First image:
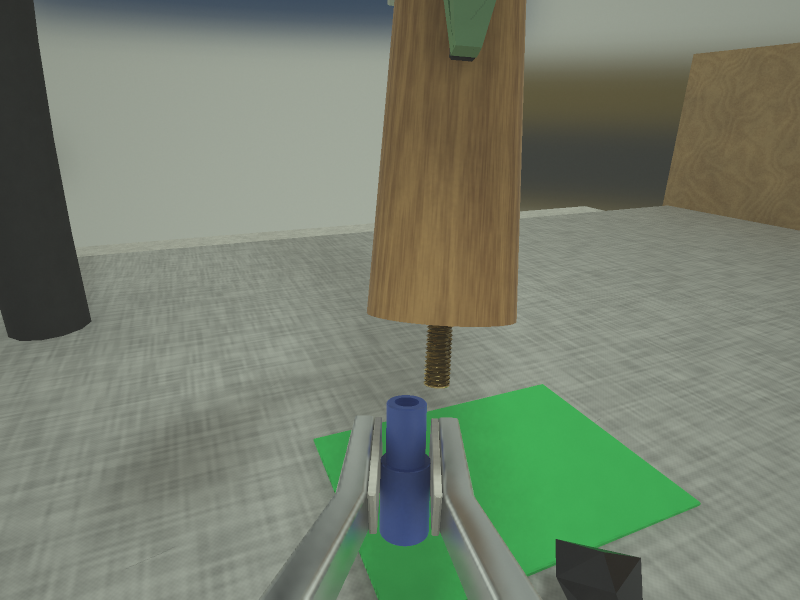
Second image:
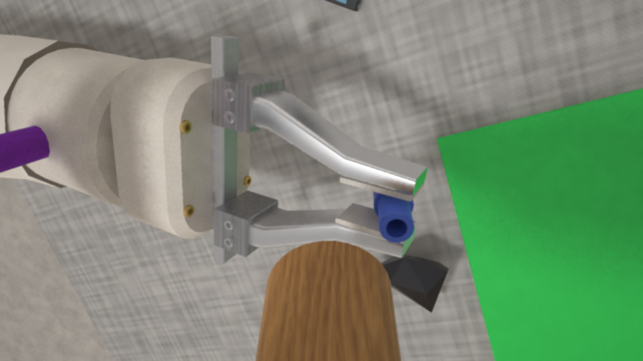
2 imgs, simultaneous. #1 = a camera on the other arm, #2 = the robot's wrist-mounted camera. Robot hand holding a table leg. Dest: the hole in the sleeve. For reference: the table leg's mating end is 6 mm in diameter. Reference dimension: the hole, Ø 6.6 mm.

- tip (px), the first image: (436, 385)
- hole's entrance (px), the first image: (406, 401)
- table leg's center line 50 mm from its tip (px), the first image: (450, 156)
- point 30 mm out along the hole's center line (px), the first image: (409, 290)
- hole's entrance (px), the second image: (396, 228)
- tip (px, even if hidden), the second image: (328, 258)
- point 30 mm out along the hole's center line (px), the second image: (404, 286)
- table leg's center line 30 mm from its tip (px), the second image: (328, 334)
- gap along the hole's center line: 11.8 mm
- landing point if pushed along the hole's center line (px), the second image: (331, 238)
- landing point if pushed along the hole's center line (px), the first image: (435, 434)
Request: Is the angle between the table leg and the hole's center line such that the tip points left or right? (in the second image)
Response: left
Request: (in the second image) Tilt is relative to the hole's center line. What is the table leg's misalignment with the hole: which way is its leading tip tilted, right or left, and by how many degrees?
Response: Left, 4 degrees
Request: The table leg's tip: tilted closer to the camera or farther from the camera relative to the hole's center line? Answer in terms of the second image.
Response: closer
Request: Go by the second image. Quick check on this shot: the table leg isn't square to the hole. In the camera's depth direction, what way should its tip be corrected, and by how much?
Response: Away from the camera, 2°
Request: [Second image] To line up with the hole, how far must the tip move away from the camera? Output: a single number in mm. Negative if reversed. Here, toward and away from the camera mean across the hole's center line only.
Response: -4.3
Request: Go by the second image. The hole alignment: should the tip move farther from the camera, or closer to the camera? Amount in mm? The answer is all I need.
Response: closer, 4.3 mm
